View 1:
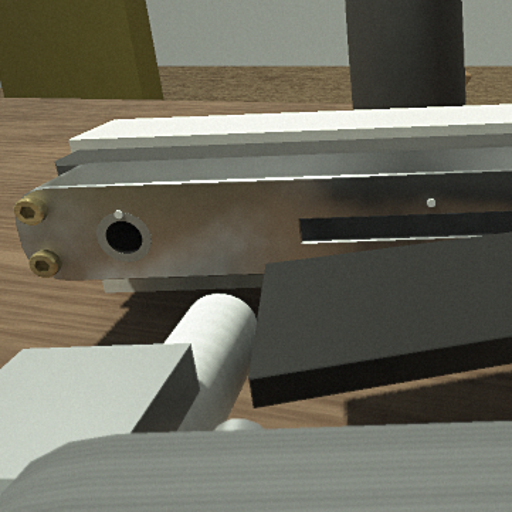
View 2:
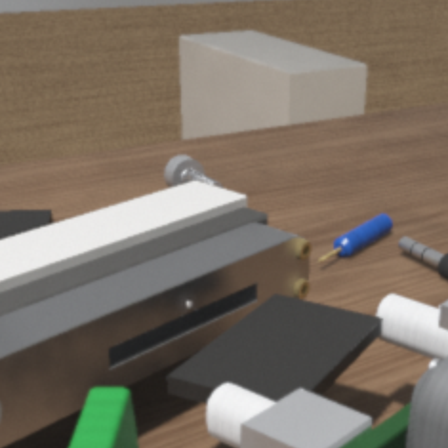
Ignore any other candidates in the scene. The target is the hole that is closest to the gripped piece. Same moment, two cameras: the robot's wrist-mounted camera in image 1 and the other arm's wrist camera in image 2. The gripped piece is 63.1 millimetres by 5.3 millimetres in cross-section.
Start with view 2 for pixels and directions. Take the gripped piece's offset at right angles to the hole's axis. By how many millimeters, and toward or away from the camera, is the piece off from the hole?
2.5 mm toward the camera.

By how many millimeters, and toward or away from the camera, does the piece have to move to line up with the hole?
2.5 mm away from the camera.

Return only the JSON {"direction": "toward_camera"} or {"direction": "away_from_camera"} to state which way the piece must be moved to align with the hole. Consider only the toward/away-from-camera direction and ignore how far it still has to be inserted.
{"direction": "away_from_camera"}

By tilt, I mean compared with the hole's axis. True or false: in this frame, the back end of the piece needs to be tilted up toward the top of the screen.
False

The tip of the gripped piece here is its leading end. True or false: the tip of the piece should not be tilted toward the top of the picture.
False

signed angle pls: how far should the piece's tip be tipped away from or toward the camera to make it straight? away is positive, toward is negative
+10°

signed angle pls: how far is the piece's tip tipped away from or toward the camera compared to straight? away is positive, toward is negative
-10°

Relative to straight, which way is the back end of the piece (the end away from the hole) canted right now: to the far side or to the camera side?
Far side
